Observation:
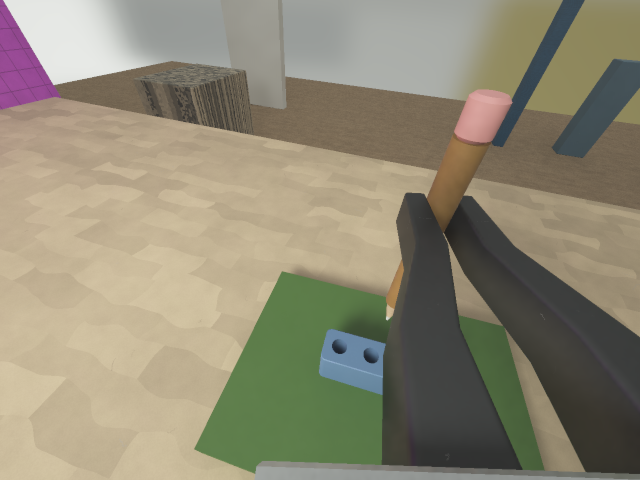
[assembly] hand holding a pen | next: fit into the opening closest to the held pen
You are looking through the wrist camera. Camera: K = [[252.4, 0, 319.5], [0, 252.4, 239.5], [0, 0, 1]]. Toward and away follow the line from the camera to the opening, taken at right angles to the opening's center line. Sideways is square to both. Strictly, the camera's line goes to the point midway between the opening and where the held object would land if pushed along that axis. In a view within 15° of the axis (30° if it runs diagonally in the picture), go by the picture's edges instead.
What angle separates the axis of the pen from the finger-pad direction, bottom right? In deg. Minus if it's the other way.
0
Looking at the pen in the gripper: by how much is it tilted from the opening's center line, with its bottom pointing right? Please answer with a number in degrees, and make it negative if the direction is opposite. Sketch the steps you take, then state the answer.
Bottom at (387, 319)
50 mm back along its center line: (419, 250)
If it were straight, that would be at (418, 249)
The difference has a component of 0.6 px right
At about 2.95 px/mm, that's 0.6 / 2.95 = 0.2 mm
Its back end leans asin(0.2 / 50) = 0° that way
=> 0
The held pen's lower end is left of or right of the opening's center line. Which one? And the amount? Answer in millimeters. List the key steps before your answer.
Bottom at (387, 319), opening at (371, 355)
Gap along the axis ≈ 43.7 mm
Pushed straight in, it lands at (370, 355)
Its miss has a component of 0.4 px left
Scale that way ≈ 1.74 px/mm
Offset = 0.4 / 1.74 = 0.2 mm
=> 0.2 mm left
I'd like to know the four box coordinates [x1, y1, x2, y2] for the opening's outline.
[363, 347, 378, 363]
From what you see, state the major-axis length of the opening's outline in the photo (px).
17
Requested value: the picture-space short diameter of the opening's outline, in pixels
14
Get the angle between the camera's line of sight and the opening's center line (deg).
25
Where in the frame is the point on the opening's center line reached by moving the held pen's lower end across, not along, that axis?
(387, 319)
